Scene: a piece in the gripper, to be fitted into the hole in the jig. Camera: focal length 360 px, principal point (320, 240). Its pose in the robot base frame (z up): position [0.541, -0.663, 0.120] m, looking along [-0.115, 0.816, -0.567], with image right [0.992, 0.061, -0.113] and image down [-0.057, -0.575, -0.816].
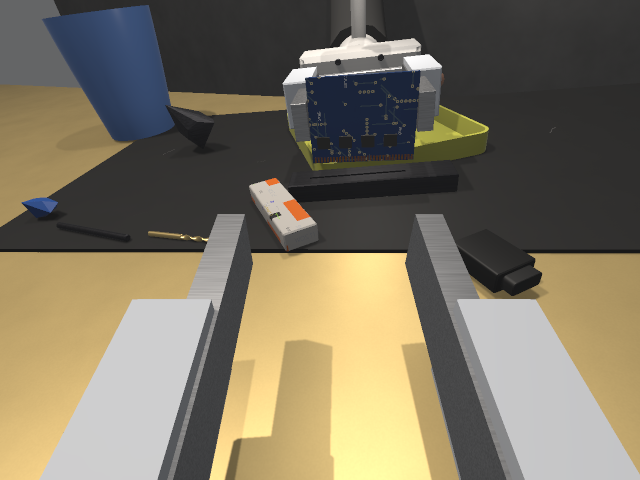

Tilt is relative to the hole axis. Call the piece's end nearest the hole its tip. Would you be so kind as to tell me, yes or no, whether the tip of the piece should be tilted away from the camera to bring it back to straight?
No

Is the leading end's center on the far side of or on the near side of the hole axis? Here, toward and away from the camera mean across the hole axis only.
Near side

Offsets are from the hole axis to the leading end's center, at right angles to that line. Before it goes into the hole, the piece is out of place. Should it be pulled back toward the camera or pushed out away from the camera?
Pushed out

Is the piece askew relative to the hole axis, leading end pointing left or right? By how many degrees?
2.2° left

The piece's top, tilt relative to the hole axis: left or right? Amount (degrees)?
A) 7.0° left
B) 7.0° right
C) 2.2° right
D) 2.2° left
C

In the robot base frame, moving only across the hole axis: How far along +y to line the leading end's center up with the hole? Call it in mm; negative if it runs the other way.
6.7

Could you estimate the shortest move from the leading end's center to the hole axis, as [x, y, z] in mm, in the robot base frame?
[-3.9, 6.7, 0.0]

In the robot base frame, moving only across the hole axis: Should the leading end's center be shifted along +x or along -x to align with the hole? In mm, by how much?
3.9 mm -x

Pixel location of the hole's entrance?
(357, 174)

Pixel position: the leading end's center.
(362, 161)

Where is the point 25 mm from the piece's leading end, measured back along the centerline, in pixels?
(362, 123)

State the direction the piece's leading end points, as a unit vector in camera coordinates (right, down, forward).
[0.08, 0.80, 0.60]

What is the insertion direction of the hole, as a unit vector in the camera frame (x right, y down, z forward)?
[0.11, 0.82, 0.57]

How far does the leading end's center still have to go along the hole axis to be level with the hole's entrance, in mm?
12.3 mm

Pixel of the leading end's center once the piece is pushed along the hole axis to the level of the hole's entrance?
(363, 178)
